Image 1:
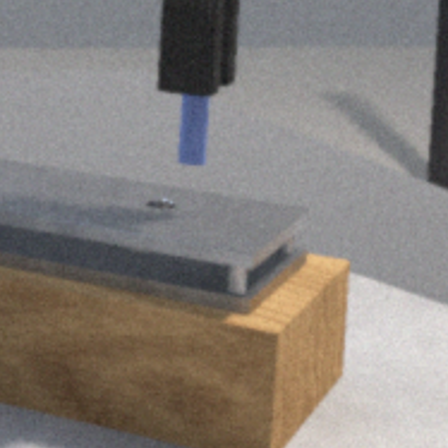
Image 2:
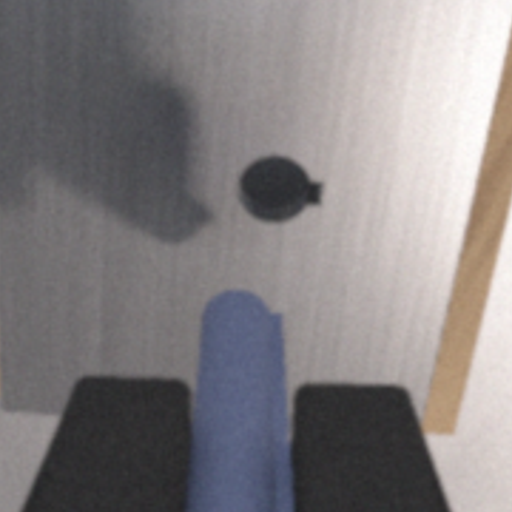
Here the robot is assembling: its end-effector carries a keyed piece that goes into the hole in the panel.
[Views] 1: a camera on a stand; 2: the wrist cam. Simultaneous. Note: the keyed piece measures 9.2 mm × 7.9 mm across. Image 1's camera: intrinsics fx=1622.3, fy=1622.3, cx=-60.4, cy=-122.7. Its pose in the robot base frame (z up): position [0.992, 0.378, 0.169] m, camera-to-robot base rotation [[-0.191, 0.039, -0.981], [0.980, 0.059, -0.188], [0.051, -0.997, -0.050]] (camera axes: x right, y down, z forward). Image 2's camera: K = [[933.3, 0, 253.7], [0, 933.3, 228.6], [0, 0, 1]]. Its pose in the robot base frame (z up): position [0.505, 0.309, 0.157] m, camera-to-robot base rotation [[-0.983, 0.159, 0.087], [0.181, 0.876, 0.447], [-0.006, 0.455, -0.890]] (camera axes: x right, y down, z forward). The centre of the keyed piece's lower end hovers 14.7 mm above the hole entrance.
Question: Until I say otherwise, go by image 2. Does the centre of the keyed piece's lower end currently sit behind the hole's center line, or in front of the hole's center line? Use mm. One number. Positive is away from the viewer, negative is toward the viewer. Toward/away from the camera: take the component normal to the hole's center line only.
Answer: 9.6
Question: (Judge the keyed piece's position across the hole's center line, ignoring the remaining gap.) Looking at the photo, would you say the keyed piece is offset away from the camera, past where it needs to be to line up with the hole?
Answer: Yes
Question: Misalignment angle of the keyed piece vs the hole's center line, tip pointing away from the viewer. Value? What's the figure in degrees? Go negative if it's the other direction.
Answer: 0
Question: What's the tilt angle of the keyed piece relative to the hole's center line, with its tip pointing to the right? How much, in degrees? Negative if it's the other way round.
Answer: 0
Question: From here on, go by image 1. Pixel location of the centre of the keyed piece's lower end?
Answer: (191, 162)
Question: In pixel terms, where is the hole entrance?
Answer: (160, 204)
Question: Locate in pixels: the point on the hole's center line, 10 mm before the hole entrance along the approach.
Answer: (162, 171)
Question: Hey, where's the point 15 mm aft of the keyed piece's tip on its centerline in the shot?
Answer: (194, 111)
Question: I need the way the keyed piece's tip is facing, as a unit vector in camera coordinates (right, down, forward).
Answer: [-0.06, 1.00, 0.04]
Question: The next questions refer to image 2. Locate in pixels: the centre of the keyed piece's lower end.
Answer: (236, 319)
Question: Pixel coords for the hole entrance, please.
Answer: (274, 190)
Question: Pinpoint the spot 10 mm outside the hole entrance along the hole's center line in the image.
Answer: (275, 226)
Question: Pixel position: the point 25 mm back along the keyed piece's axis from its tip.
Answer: (232, 468)
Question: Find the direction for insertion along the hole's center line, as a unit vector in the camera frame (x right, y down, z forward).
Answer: [0.01, -0.45, 0.89]
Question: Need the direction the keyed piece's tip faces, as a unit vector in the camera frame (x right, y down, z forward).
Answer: [0.00, -0.46, 0.89]
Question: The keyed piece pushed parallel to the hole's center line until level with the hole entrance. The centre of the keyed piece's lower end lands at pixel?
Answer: (239, 257)
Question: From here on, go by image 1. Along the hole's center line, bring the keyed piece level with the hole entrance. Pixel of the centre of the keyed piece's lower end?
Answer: (188, 212)
